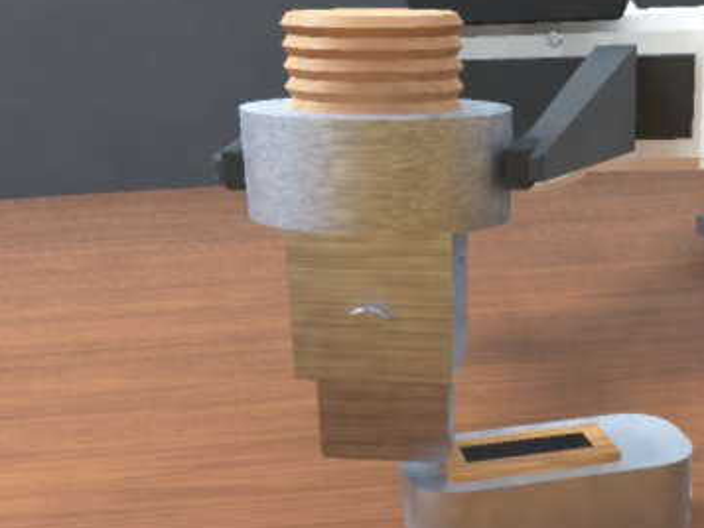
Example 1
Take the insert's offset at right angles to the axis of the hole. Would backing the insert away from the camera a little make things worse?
No
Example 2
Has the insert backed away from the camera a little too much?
No
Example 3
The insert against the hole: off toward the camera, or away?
toward the camera
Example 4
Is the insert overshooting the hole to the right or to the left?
left
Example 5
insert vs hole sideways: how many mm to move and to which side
33.7 mm, right
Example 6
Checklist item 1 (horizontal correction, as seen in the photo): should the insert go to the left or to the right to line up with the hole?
Right
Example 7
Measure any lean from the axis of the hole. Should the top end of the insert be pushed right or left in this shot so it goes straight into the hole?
Left.
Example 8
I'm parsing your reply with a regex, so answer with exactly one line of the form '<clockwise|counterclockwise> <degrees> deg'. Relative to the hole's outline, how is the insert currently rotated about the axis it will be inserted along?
clockwise 19 deg
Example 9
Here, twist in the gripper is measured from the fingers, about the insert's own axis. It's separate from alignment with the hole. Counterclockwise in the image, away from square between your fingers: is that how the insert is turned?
Yes
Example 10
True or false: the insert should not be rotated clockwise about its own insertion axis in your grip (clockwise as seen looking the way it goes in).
False
